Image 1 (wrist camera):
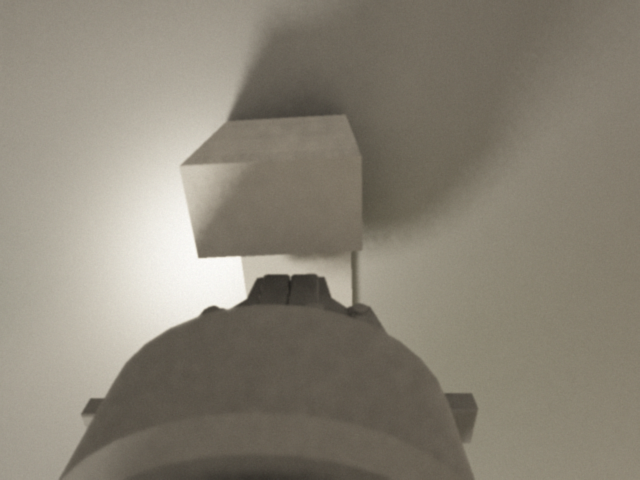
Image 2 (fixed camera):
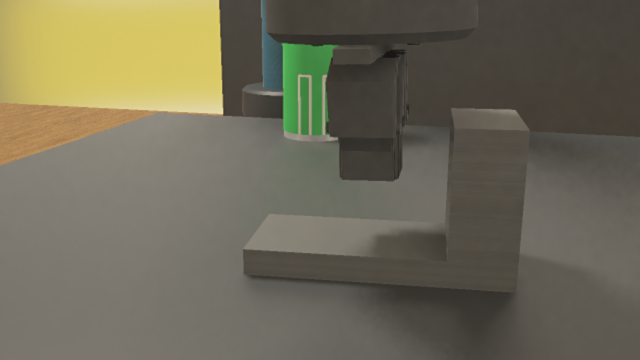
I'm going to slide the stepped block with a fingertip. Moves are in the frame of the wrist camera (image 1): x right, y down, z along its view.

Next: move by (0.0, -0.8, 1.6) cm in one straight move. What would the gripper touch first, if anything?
Nothing

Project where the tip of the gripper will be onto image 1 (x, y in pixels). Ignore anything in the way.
(294, 277)

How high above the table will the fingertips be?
2.2 cm

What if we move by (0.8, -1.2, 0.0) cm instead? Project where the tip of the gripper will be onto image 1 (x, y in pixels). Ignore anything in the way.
(313, 269)

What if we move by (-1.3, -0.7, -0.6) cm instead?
(253, 285)

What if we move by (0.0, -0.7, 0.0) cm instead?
(291, 282)

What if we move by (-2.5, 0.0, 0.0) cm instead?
(224, 301)

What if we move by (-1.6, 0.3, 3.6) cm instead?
(262, 296)

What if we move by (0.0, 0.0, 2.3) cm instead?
(295, 293)

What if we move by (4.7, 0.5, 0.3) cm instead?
(416, 313)

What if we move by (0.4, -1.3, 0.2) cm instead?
(303, 265)
